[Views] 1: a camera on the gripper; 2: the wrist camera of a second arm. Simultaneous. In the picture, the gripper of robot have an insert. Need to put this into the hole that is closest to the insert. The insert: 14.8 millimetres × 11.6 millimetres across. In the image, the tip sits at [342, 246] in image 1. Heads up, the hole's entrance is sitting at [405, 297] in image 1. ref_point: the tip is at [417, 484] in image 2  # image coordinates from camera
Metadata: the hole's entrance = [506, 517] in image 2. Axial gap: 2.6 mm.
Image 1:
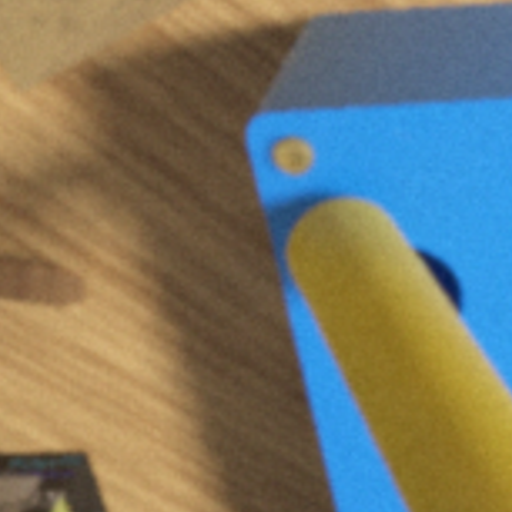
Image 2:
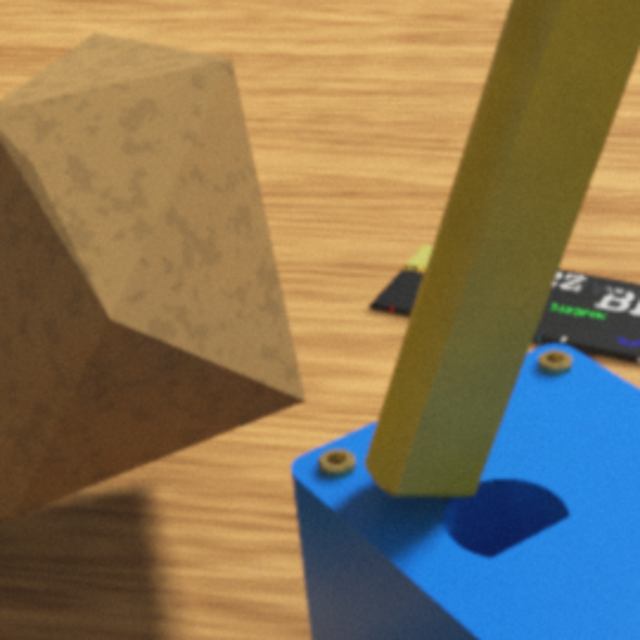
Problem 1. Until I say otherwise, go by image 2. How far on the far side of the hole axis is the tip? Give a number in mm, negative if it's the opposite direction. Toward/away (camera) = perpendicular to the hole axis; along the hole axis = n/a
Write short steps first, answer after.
Image 2: tip at [417, 484], hole at [506, 517]
Image 1: tip at [342, 246], hole at [405, 297]
Let g be the gap along the axis, d the offset away from image 2's camera, and s the offset to the right in image 2
s ≈ -11.3 mm
In image 2 it looks 3.9 mm out along the axis: 0.77 g + 0.64 d + 0.03 s = 3.9
In image 1 it looks -4.7 mm out along the axis: 0.52 g - 0.8 d + 0.29 s = -4.7
Solving: g = 2.6 mm, d = 3.5 mm
Answer: +3.5
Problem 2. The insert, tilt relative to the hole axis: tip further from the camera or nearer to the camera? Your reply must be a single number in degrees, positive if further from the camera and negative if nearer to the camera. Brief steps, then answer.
If it were straight, the insert would be seen about 52° from end-on
It's seen about 66° from end-on
Its tail end leans 66 - 52 = 14° further from the camera, so its tip points nearer to the camera
Answer: -14
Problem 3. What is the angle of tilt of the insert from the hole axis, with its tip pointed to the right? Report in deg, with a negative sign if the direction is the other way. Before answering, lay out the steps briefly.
Tip at [417, 484]
50 mm back along its center line: [554, 85]
If it were straight, that would be at [405, 93]
The difference has a component of 151.3 px to the right
At about 9.57 px/mm, that's 151.3 / 9.57 = 15.8 mm
Its tail end leans asin(15.8 / 50) = 18° that way, so its tip points to the left
Answer: -18
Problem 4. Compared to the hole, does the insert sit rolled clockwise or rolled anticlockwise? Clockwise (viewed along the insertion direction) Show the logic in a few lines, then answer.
Across its tip, its midline runs from [376, 483] to [457, 485]
Matched to the hole, that would run from [379, 487] to [453, 482]
So it's rolled about 8° clockwise
Answer: clockwise
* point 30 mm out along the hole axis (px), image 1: [377, 428]
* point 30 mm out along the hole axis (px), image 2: [512, 307]
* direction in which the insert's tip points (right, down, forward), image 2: [-0.28, 0.84, 0.47]
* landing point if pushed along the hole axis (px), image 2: [418, 500]
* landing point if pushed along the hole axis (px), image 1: [345, 237]
